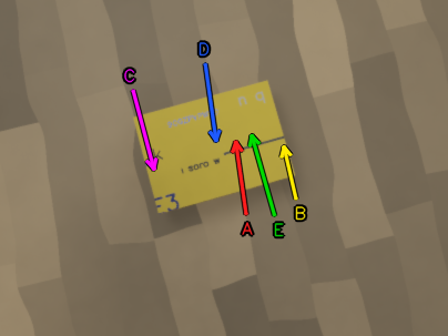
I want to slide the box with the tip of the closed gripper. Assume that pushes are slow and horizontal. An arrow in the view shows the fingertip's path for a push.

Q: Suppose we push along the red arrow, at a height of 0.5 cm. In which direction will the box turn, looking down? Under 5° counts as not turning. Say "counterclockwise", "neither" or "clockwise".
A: counterclockwise
